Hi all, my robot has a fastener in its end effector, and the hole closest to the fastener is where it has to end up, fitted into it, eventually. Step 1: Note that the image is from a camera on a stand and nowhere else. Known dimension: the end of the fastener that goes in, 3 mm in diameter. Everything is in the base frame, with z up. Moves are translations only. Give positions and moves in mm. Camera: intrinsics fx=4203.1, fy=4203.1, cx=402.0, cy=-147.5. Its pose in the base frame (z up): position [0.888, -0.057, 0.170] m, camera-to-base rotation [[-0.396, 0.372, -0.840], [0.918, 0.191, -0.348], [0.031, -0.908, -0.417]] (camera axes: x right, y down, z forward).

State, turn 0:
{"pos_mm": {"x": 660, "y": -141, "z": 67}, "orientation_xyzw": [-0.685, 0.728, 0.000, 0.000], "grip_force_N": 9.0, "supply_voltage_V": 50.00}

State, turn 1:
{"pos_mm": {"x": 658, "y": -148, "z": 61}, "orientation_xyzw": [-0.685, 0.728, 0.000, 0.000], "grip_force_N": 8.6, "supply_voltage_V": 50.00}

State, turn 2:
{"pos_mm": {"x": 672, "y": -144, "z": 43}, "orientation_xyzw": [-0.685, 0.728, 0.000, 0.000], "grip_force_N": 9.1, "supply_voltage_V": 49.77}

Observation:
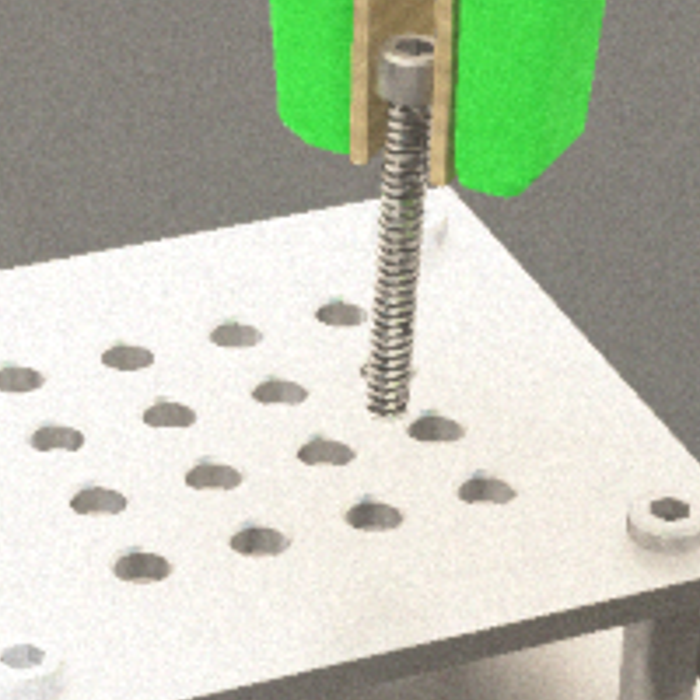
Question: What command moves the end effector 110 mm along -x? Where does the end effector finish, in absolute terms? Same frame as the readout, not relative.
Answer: {"x": 562, "y": -144, "z": 43}
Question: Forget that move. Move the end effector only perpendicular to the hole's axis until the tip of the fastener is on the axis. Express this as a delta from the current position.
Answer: {"x": 0, "y": -1, "z": 0}
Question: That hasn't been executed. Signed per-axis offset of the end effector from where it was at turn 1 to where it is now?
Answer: {"x": 14, "y": 4, "z": -18}
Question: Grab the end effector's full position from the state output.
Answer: {"x": 672, "y": -144, "z": 43}
